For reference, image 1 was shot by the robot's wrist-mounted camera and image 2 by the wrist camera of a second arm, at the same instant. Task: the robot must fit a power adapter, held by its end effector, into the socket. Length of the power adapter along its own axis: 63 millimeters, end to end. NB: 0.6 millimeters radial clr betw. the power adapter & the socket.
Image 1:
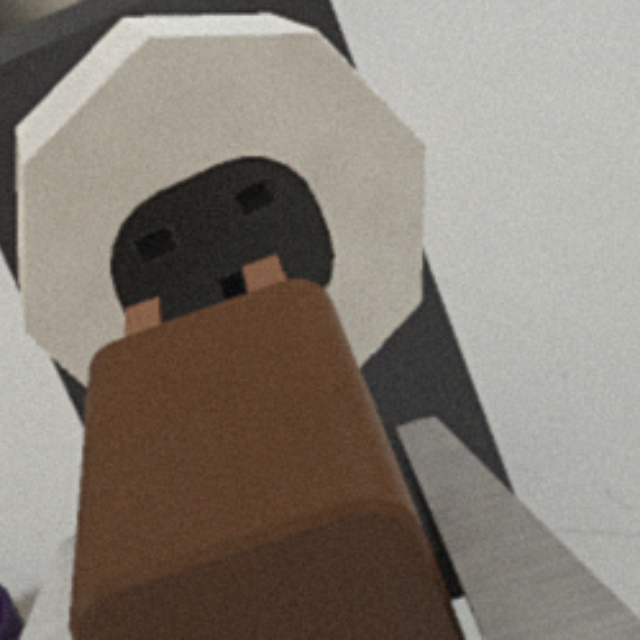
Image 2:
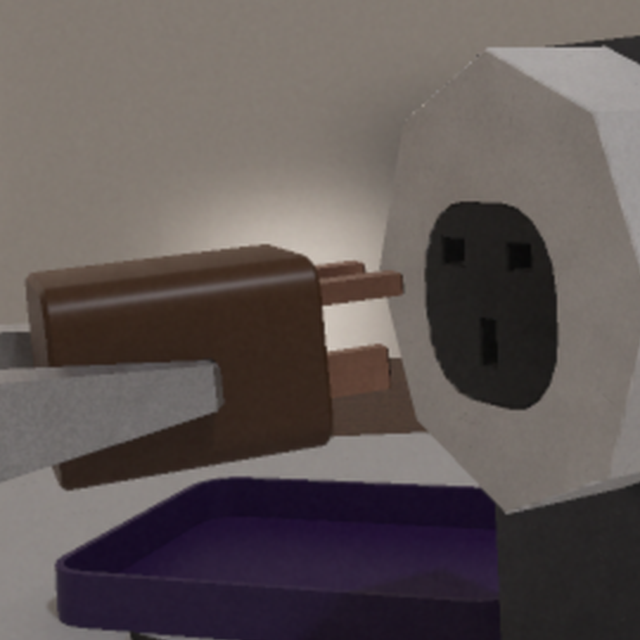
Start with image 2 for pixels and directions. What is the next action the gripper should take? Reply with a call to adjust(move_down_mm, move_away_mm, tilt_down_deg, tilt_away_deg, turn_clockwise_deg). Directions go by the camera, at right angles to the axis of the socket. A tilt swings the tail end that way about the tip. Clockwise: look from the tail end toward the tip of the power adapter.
adjust(-1.7, -7.4, -1, -12, 0)
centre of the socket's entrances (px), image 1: (224, 263)
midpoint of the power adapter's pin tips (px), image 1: (223, 334)
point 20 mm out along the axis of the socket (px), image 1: (255, 306)
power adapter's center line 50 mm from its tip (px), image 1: (262, 569)
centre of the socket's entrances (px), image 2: (486, 303)
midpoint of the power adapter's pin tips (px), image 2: (384, 326)
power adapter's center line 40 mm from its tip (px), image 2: (172, 357)
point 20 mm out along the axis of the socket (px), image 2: (396, 315)
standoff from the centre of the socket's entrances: 1.87 cm
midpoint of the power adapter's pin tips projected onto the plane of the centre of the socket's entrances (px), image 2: (466, 315)
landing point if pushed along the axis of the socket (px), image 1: (197, 290)
